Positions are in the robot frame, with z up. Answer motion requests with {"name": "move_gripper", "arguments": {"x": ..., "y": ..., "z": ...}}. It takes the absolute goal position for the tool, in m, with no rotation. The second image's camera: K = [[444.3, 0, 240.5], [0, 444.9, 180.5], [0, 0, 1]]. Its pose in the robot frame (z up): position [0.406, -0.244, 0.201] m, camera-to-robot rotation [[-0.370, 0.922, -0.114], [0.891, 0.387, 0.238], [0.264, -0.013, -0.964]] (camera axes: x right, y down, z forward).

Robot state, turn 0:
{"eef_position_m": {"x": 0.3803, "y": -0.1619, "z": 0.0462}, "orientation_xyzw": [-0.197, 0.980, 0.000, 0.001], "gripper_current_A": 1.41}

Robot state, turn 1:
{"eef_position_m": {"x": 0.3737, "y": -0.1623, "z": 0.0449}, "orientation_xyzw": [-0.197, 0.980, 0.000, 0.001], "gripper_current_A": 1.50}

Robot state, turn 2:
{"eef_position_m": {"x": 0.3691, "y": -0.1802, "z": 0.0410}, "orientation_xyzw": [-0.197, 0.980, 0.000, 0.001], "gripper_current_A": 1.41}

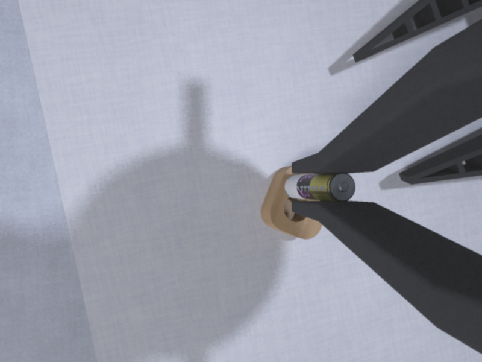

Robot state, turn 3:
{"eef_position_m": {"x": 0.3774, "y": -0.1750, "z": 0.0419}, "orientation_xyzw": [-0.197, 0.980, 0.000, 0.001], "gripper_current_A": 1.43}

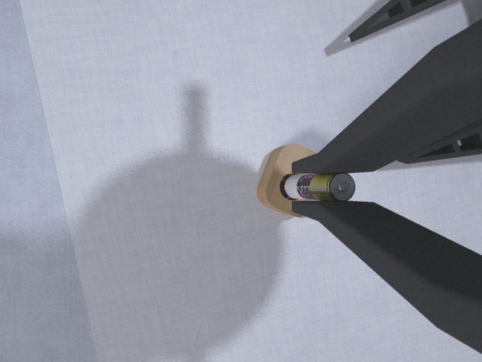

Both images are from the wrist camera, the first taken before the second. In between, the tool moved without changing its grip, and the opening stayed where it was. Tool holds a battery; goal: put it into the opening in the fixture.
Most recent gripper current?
1.43 A
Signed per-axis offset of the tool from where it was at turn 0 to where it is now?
{"x": -0.0029, "y": -0.0131, "z": -0.0043}
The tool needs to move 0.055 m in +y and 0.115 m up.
{"name": "move_gripper", "arguments": {"x": 0.3774, "y": -0.1200, "z": 0.1569}}
